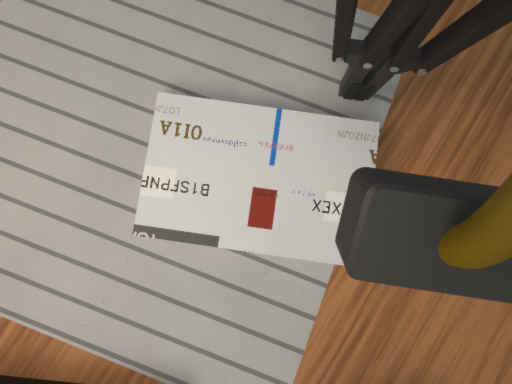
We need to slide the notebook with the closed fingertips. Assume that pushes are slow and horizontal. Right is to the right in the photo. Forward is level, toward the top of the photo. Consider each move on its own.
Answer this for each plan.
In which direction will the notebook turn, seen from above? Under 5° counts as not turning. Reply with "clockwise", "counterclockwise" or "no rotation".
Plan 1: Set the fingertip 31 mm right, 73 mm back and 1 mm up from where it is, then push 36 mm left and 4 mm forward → no rotation
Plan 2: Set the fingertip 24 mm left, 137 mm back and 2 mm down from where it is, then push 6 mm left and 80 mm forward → counterclockwise
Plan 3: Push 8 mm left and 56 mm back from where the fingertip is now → clockwise
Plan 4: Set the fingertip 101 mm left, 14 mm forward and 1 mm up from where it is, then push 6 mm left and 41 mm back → counterclockwise
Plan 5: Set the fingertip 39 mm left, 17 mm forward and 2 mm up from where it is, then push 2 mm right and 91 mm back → clockwise
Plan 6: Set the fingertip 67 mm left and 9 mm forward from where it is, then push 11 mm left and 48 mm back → counterclockwise
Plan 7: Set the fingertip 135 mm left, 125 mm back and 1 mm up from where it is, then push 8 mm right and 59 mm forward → clockwise
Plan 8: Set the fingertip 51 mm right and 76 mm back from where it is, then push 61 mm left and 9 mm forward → no rotation
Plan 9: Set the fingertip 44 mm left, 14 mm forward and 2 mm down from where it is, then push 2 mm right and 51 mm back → clockwise
